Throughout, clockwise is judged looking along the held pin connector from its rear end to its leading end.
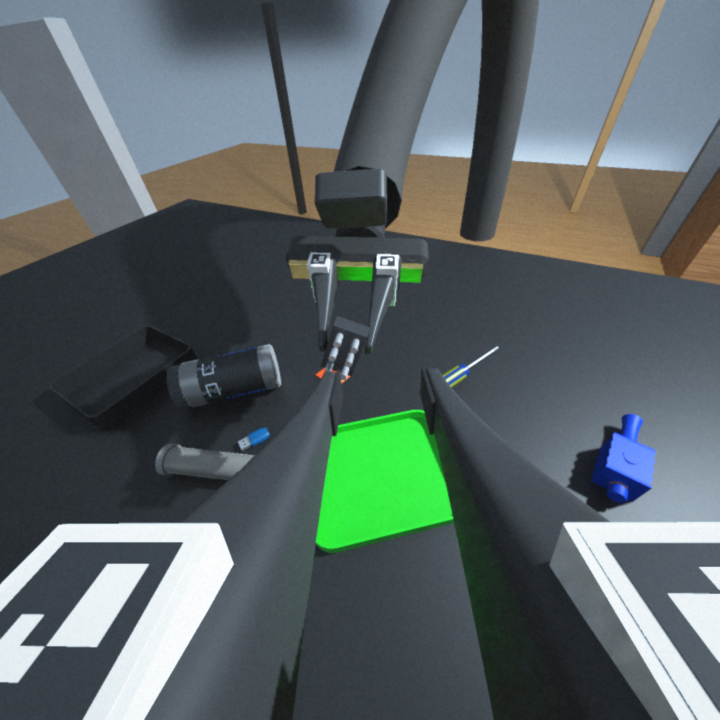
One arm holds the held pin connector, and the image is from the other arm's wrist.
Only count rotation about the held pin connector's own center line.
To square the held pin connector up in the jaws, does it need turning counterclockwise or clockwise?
clockwise
